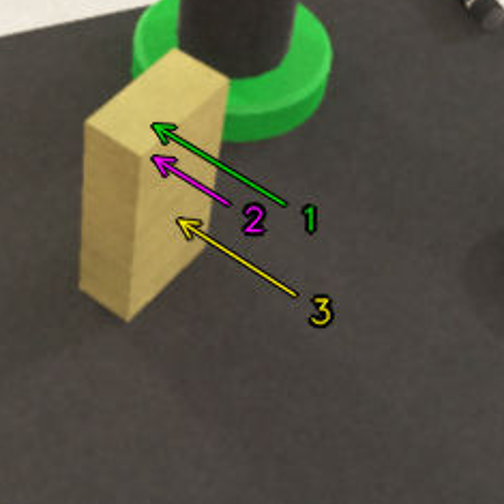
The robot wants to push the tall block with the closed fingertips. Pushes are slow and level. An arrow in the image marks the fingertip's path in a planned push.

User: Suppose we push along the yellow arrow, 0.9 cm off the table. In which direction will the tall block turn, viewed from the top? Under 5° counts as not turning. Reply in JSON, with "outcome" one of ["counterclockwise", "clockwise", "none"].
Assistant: {"outcome": "counterclockwise"}
